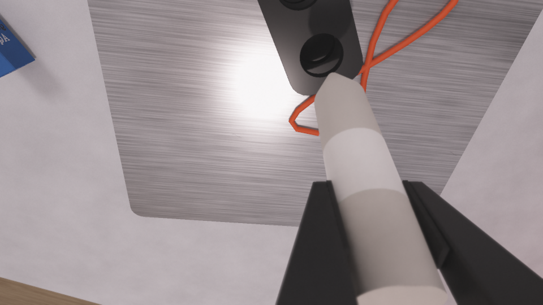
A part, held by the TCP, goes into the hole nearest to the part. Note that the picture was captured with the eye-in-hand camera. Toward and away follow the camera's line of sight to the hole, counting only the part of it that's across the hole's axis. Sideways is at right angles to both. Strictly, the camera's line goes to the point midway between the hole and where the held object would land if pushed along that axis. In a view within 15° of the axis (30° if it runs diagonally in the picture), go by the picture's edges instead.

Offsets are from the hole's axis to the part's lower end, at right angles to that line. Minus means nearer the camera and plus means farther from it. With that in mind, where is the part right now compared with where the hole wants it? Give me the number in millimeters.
+0.9 mm
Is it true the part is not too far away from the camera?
No
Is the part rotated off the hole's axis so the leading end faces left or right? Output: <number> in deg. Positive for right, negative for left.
6
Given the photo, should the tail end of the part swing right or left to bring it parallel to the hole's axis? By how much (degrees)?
right, 6°
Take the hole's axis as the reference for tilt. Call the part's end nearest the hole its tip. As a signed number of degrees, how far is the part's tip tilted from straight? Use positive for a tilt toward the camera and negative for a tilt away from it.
+8°
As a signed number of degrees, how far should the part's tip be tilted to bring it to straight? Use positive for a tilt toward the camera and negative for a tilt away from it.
-8°
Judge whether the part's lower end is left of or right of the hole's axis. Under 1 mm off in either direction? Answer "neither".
neither
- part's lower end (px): x=332, y=77
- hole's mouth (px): x=321, y=56
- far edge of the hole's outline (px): x=331, y=74
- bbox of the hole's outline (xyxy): [299, 33, 343, 77]
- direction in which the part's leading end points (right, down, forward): [0.00, -0.69, 0.72]
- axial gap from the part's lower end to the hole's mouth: 31.5 mm
